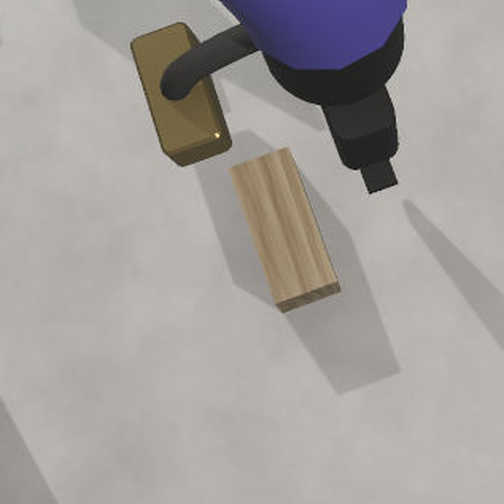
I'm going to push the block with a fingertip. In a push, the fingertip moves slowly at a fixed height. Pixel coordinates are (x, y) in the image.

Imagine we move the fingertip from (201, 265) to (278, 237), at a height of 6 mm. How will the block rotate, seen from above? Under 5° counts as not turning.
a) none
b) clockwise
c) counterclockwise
a
